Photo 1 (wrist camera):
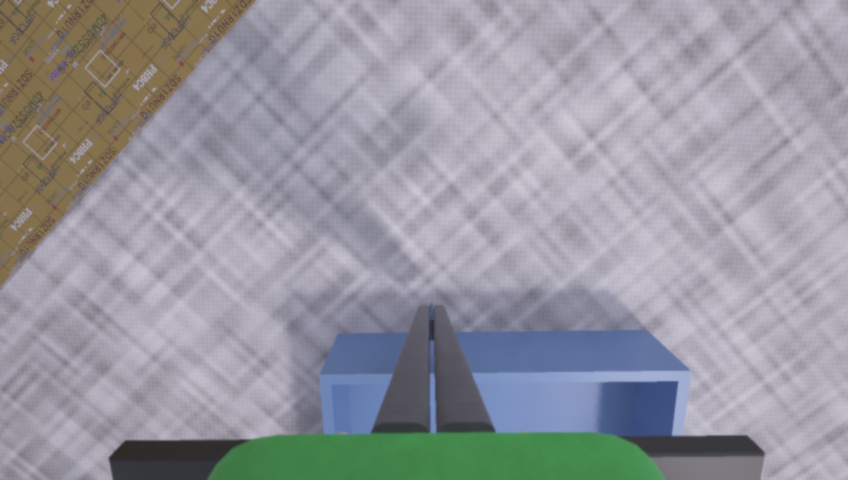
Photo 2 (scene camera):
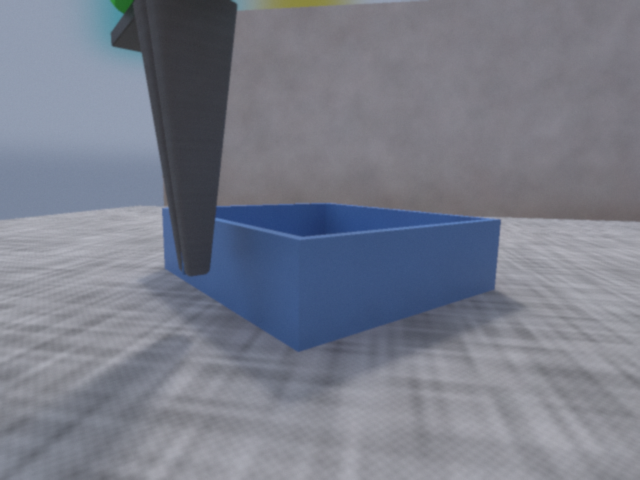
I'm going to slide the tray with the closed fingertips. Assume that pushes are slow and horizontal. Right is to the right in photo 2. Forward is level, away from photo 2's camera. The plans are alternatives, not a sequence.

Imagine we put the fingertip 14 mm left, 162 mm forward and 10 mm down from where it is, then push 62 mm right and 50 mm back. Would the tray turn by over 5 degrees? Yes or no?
Yes

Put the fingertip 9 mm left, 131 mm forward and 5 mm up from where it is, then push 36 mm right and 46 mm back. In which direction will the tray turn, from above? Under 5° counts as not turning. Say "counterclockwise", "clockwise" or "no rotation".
no rotation

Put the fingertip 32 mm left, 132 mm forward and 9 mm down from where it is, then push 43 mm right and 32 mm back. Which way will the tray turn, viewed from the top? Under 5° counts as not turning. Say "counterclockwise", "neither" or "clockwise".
neither

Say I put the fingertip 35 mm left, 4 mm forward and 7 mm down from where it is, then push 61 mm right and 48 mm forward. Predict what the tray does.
It slides along with almost no turn.

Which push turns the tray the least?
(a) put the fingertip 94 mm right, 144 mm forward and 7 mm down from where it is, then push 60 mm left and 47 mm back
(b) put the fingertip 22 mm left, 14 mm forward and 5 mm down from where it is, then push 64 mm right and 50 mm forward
(b)

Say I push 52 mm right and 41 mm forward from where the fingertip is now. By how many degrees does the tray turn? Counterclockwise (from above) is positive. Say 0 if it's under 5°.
17

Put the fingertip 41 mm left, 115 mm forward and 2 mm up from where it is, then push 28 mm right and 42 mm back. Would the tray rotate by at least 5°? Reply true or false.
true

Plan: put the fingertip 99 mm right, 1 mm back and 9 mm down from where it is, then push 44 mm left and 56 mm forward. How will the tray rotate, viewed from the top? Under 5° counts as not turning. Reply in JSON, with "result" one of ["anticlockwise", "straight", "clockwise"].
{"result": "straight"}

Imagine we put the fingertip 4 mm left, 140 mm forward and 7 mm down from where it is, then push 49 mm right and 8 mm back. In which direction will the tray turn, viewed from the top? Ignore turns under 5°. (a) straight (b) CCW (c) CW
c
